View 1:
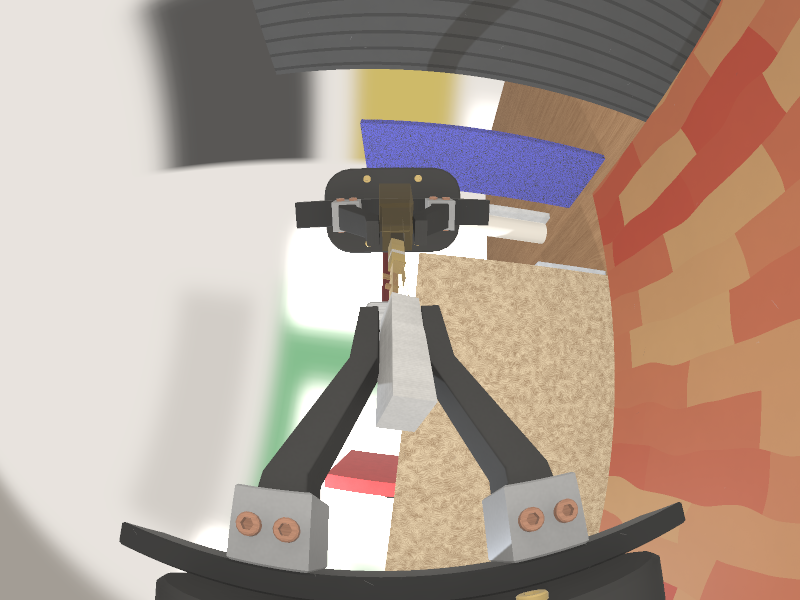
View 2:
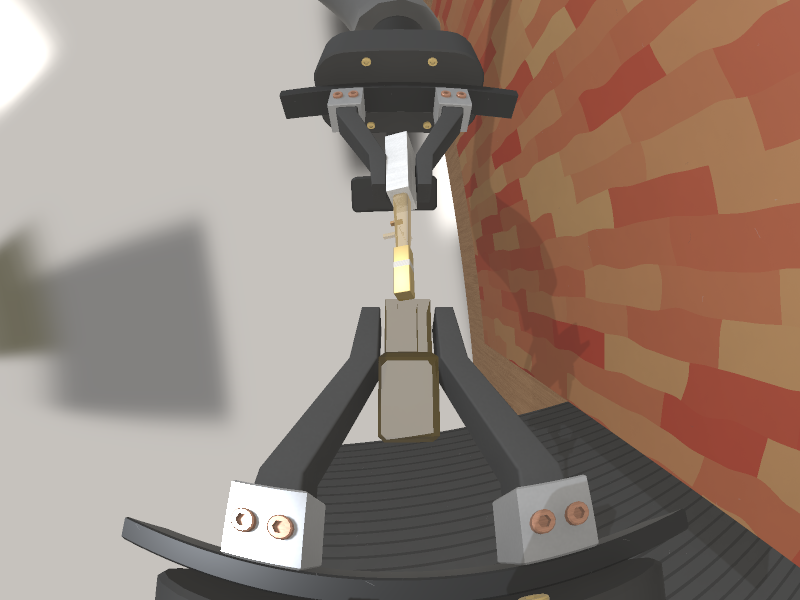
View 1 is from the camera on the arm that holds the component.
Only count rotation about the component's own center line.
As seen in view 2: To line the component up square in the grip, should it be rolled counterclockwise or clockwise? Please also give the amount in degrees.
17° clockwise
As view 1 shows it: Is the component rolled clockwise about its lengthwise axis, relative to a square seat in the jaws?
Yes
